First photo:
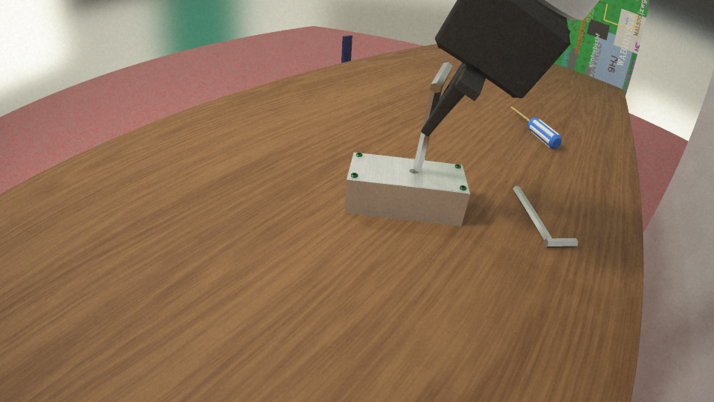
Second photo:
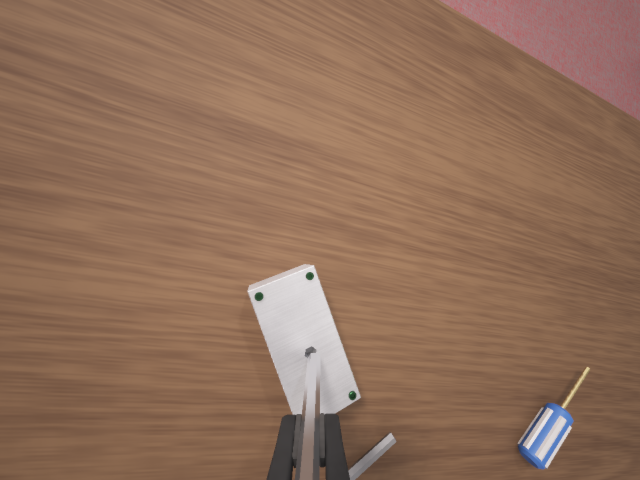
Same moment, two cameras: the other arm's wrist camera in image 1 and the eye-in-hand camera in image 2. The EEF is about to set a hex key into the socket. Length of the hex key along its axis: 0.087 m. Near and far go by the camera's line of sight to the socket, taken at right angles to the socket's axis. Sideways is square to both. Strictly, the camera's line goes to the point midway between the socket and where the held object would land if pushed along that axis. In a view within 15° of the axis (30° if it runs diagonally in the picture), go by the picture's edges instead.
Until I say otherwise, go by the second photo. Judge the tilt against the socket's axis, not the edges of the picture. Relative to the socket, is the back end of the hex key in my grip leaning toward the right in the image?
No

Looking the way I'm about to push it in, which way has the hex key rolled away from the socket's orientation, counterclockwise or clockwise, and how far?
Clockwise, 18.0°.

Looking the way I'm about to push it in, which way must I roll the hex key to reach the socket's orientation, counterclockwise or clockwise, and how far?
Counterclockwise, 18.0°.

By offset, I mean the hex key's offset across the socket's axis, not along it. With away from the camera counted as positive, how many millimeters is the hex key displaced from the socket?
2.9 mm

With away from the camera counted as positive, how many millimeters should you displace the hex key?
-2.9 mm

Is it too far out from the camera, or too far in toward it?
Too far out from the camera, 2.9 mm.
